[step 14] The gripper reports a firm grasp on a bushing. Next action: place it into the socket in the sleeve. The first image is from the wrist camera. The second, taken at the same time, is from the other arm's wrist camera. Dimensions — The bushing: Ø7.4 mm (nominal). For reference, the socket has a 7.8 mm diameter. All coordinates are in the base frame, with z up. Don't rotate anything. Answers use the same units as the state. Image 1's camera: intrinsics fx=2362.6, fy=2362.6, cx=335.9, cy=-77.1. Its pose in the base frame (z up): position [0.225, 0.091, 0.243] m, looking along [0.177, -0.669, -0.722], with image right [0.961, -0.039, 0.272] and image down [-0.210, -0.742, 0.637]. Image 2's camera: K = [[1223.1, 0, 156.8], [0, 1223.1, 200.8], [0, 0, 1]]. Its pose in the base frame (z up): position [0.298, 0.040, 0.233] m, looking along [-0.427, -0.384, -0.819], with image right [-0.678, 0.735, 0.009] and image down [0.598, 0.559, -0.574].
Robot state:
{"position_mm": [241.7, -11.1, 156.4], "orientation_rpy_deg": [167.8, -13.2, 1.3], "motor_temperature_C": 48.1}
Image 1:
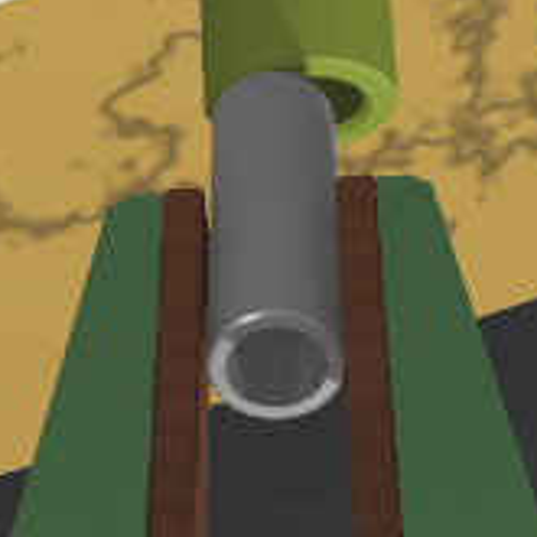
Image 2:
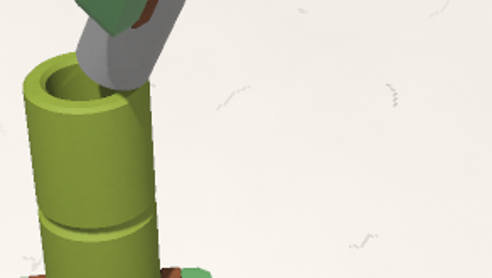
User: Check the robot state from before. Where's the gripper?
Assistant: [241.7, -11.1, 156.4]
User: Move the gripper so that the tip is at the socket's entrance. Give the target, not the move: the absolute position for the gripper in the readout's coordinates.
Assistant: [244.0, -12.7, 154.4]
